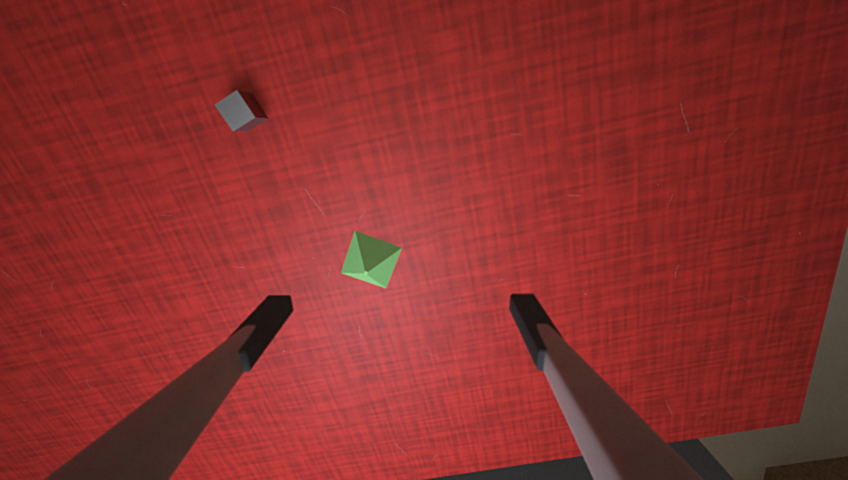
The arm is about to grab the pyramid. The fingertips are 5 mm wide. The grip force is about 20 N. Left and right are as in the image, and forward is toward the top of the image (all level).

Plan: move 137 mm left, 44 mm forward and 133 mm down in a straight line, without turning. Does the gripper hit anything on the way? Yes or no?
No
